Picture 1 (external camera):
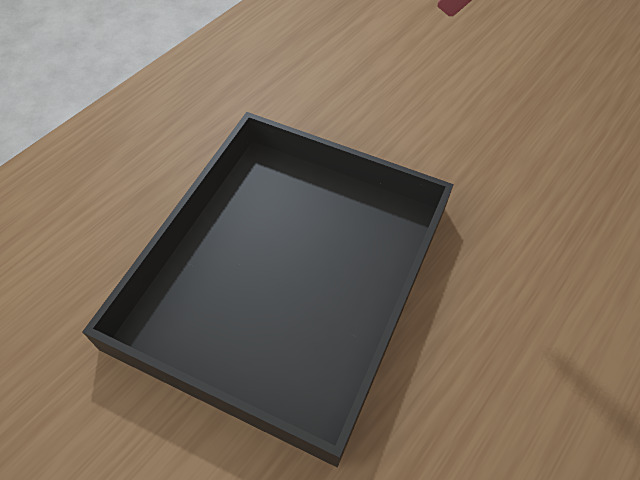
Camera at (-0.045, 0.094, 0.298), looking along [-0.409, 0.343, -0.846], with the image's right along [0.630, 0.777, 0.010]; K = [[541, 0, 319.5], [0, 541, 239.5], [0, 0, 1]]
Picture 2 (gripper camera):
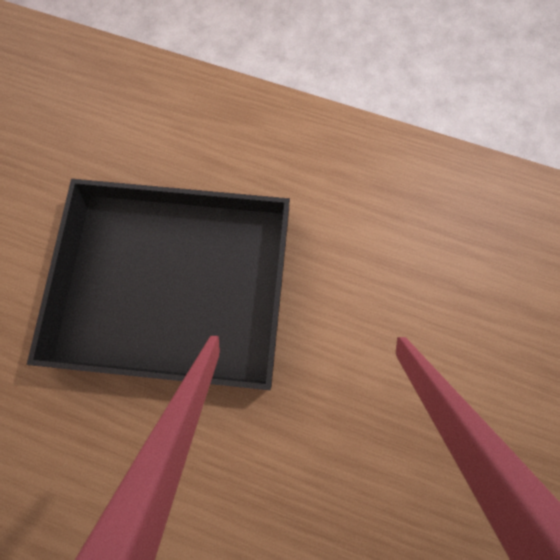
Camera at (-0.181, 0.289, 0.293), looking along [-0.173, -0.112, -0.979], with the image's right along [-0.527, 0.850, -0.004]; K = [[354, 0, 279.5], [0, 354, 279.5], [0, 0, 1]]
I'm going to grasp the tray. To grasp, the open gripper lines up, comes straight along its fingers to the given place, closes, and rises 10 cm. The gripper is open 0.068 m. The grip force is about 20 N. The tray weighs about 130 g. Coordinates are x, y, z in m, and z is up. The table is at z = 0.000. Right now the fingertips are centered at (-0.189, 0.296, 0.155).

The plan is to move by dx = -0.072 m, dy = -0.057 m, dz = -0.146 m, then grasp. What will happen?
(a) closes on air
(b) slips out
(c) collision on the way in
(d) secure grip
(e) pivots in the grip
d

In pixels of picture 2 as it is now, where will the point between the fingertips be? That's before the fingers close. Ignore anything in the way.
(280, 239)

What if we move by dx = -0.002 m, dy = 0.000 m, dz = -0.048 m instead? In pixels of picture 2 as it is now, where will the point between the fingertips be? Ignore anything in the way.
(302, 344)

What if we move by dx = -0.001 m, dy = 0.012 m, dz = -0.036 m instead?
(323, 358)

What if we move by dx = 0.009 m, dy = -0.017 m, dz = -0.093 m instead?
(267, 347)
